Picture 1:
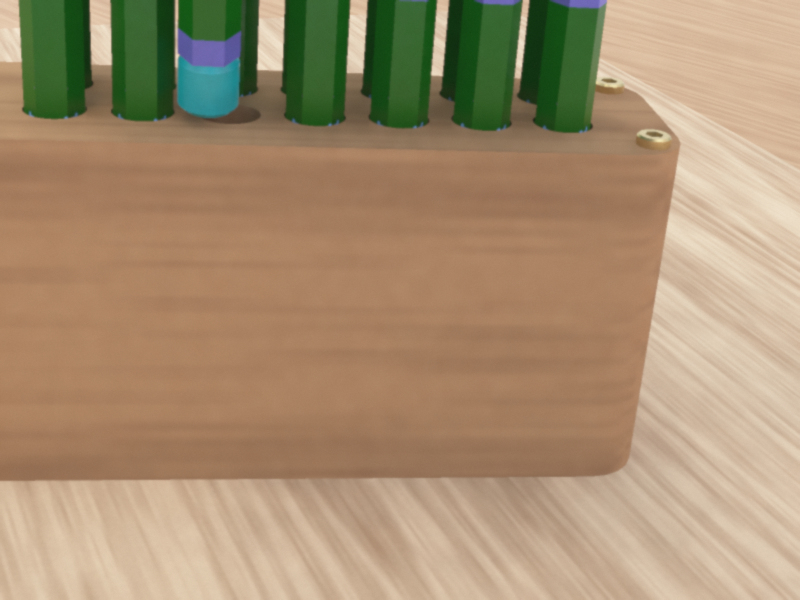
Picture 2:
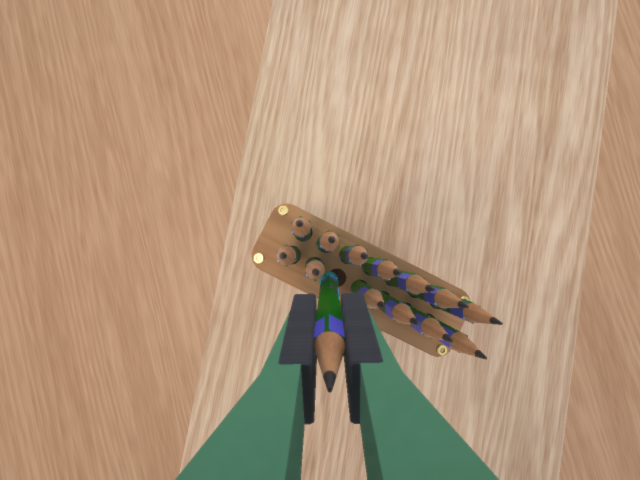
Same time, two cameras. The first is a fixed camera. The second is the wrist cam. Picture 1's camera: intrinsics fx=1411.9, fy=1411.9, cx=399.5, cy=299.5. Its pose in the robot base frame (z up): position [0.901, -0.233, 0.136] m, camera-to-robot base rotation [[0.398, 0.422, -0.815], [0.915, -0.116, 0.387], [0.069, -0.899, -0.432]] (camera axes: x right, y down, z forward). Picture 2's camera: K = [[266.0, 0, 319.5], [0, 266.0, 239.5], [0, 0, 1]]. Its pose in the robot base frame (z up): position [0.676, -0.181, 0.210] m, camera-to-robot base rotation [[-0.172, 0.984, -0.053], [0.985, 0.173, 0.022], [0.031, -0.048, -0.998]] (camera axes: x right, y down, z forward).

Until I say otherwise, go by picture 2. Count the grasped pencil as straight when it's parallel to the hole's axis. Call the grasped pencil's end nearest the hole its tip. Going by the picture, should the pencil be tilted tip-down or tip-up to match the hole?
tip-down

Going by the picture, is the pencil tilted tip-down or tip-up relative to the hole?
tip-up

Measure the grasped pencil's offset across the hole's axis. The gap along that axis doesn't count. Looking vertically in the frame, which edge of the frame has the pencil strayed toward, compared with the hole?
The bottom edge

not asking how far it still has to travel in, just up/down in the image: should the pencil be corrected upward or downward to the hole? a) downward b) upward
b

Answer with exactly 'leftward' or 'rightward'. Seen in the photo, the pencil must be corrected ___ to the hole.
rightward

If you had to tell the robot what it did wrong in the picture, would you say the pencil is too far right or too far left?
I'd say it's too far left.

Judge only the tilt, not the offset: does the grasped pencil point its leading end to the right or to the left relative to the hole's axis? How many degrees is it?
right, 4°

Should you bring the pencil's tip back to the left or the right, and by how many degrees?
The left, 4°
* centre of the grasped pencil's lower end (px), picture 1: (207, 106)
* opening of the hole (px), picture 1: (229, 113)
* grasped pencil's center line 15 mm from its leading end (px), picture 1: (209, 20)
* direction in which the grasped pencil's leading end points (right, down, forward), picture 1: [-0.09, 0.82, 0.57]
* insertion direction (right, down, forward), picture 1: [-0.07, 0.90, 0.43]
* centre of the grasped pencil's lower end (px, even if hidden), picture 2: (329, 280)
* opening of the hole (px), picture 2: (337, 277)
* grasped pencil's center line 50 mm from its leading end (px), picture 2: (329, 314)
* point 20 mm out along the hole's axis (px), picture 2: (341, 281)
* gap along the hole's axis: 0.21 cm
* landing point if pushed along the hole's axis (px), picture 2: (328, 279)
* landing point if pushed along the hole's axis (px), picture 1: (207, 119)

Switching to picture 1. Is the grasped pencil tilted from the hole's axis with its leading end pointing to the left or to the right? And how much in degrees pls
0°

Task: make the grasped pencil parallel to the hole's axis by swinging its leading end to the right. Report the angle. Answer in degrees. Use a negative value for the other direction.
0
